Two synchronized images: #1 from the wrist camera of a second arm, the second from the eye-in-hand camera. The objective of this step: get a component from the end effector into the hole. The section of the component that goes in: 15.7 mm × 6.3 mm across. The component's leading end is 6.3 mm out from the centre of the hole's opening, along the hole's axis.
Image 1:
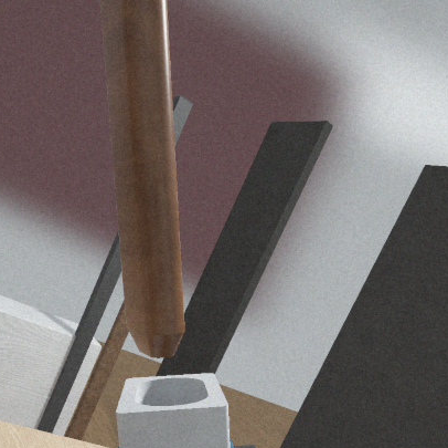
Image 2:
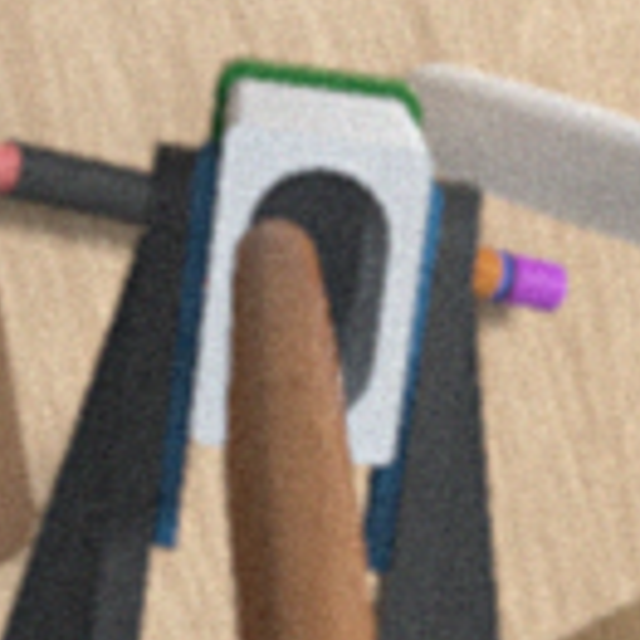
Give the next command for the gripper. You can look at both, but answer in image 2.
Tilt the component's rear end 2 degrees toward the top of the picture, pivoting on its leading end. Turn it 19 degrees clockwise, as seen from its rear end. Move the component 2.0 mm to the right. Then push it straight in.
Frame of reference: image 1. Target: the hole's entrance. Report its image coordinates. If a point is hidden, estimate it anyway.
(171, 390)
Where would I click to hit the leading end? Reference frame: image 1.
(156, 352)
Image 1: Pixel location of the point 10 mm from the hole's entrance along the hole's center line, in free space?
(167, 329)
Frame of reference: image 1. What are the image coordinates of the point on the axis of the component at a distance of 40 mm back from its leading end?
(137, 76)
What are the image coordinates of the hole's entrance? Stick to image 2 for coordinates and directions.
(311, 298)
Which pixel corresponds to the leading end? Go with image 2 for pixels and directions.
(286, 310)
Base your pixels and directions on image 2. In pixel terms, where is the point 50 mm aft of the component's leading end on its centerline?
(296, 499)
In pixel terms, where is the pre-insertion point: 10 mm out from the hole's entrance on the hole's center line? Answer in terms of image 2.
(314, 322)
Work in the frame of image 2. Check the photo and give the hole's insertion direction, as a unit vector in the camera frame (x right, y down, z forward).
[-0.11, -0.27, 0.96]
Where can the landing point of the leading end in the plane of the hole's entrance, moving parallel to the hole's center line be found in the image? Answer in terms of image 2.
(285, 296)
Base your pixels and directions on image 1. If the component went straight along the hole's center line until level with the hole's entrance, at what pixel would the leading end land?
(158, 391)
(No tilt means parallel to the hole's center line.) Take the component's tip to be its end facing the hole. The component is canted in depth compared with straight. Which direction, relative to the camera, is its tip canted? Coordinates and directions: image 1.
Away from the camera
